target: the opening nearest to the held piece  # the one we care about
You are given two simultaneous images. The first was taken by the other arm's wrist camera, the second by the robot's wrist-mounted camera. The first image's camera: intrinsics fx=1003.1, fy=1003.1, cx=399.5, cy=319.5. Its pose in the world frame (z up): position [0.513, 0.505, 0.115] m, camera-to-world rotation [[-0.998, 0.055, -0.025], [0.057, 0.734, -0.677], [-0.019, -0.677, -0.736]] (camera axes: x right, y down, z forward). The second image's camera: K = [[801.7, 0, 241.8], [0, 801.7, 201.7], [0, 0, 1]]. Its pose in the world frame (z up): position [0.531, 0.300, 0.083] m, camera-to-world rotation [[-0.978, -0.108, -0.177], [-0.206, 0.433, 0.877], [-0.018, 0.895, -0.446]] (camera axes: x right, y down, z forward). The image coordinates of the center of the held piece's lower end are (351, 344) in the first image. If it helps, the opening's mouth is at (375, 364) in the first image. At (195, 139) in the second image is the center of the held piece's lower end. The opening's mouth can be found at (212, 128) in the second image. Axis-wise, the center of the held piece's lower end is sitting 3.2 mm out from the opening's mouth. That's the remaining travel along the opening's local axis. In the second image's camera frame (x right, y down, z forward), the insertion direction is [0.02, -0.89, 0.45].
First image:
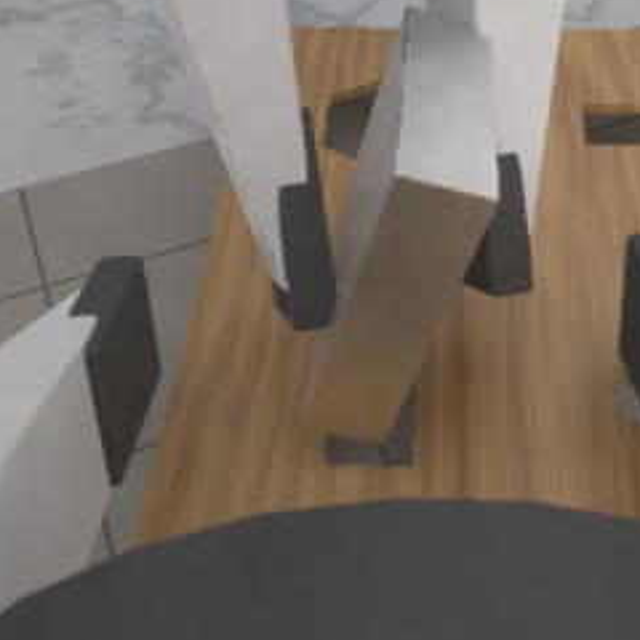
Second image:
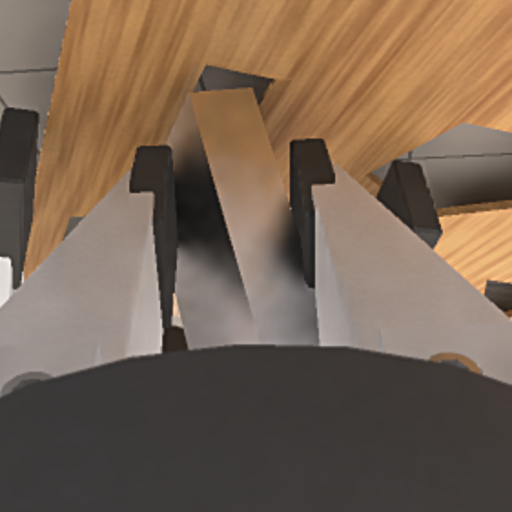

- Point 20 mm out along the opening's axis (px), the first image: (369, 259)
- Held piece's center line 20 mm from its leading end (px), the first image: (391, 240)
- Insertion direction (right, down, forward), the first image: [0.02, 0.68, 0.74]
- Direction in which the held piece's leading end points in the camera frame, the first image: [-0.28, 0.65, 0.71]
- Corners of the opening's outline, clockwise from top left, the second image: (205, 69), (275, 84), (217, 175), (159, 165)
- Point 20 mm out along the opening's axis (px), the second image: (208, 234)
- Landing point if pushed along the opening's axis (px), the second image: (195, 123)
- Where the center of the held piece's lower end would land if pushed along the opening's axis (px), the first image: (352, 359)

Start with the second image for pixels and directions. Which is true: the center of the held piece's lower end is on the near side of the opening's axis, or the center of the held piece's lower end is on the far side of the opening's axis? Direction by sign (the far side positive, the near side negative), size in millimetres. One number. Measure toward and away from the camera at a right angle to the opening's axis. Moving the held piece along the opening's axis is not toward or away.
-1.5

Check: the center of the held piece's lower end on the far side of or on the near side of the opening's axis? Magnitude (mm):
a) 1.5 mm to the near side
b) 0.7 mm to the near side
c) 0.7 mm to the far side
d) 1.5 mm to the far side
a

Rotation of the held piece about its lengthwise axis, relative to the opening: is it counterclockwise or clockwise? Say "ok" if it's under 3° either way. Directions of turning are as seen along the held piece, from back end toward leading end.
ok

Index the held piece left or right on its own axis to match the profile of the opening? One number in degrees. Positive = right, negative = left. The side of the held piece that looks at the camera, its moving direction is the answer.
1

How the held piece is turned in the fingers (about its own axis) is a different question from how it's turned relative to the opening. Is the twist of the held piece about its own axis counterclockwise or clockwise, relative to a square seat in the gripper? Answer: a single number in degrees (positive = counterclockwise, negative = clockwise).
-18

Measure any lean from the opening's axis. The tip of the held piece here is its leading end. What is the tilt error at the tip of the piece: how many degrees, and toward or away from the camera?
4° toward the camera

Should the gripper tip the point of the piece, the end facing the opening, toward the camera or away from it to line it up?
Away from it

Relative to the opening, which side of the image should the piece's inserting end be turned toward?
Right

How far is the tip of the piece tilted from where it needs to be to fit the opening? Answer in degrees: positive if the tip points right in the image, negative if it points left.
-17°
